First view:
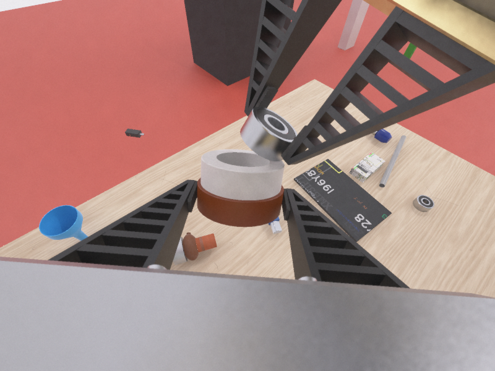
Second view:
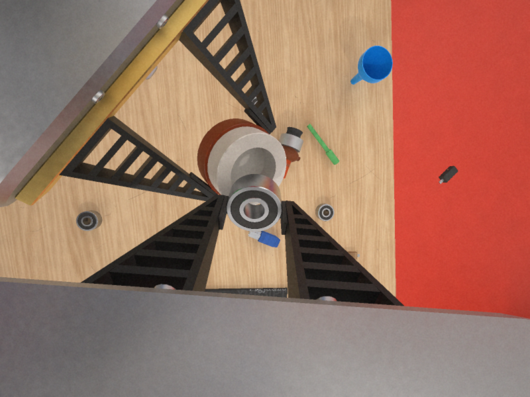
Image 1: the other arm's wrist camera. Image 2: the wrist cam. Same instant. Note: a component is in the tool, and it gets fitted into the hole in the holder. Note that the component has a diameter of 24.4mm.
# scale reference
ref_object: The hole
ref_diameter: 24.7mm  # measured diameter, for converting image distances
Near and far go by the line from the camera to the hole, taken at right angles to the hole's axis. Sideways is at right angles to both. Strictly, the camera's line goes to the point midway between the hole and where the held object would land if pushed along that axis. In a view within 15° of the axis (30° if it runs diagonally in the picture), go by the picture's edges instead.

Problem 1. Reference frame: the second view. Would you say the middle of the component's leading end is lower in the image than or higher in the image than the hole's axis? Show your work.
Leading end at (255, 196), hole at (254, 172)
Gap along the axis ≈ 7.4 mm
Pushed straight in, it lands at (248, 190)
Its miss has a component of 17.6 px down in the image
Scale that way ≈ 2.04 px/mm
Offset = 17.6 / 2.04 = 8.6 mm
=> Lower

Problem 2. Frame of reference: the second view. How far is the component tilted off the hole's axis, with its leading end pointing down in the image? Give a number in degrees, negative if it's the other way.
-24

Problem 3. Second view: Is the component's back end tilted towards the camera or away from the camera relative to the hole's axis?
Towards
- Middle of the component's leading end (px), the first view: (263, 142)
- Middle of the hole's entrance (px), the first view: (243, 158)
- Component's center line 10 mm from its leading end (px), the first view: (274, 125)
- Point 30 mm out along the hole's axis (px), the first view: (249, 88)
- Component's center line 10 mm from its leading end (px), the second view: (254, 209)
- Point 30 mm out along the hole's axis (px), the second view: (290, 200)
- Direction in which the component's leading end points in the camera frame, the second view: [0.01, -0.54, 0.84]
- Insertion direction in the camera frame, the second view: [-0.51, -0.45, 0.74]
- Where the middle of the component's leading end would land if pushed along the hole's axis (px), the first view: (261, 158)
